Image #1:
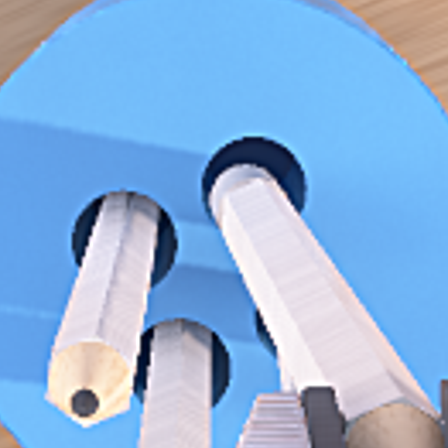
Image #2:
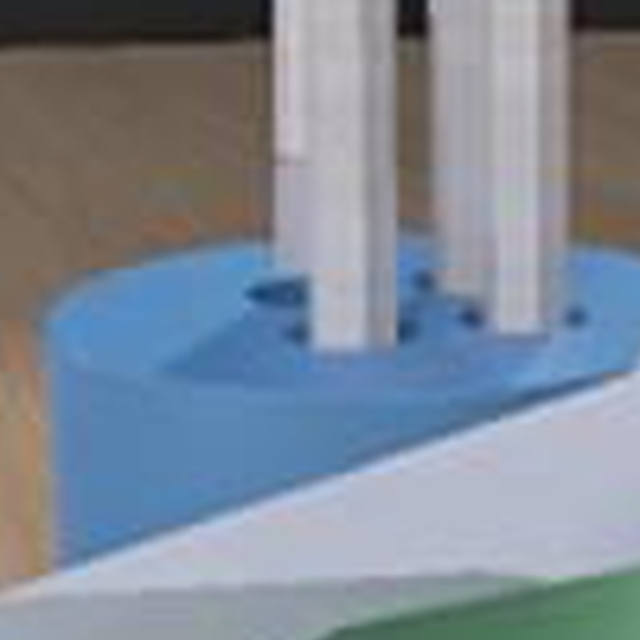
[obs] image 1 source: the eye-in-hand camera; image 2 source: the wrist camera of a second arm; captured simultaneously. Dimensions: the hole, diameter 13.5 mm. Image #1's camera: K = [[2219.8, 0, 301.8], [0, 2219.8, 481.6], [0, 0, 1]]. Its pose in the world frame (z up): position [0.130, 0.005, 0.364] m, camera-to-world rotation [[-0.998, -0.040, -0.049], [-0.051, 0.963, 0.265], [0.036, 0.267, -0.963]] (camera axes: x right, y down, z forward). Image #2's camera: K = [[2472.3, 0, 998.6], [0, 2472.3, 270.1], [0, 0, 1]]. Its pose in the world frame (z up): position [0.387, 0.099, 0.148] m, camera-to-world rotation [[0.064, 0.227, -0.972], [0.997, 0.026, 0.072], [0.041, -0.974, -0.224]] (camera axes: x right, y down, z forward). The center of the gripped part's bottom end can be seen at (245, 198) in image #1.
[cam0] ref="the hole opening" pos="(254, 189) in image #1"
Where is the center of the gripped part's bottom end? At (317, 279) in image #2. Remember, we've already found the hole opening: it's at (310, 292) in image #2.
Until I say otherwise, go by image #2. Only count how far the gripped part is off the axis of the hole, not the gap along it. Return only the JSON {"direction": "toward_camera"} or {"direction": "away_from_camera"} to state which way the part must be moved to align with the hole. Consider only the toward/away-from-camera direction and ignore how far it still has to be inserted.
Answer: {"direction": "away_from_camera"}

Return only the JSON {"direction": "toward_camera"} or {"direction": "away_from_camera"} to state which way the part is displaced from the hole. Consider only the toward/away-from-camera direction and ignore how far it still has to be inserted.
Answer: {"direction": "toward_camera"}

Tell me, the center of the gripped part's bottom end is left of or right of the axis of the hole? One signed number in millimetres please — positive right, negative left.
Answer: 1

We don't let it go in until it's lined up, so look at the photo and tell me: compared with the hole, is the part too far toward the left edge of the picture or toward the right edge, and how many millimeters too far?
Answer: Toward the right edge, 1 mm

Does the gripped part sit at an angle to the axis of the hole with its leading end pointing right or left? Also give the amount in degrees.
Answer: 1 degree left
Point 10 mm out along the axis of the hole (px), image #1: (255, 201)
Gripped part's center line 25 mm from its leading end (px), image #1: (264, 232)
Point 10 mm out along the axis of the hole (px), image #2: (308, 201)
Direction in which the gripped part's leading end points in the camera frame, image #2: [-0.04, 0.99, 0.15]
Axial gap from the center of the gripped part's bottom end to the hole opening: 2 mm
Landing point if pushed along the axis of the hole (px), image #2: (317, 295)
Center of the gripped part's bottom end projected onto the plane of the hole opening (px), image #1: (244, 196)

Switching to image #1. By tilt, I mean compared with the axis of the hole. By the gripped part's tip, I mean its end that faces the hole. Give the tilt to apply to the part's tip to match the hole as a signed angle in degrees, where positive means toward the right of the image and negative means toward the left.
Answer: +5°

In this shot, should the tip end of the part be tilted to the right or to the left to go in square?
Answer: It should be tilted to the right.
